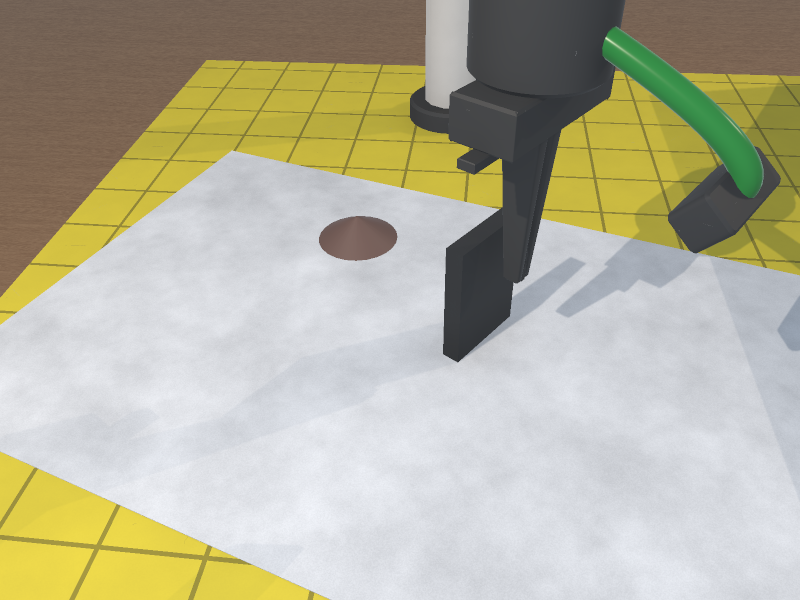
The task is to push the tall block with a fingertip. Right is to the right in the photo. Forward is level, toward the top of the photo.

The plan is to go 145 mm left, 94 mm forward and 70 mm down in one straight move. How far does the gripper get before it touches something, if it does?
About 13 mm
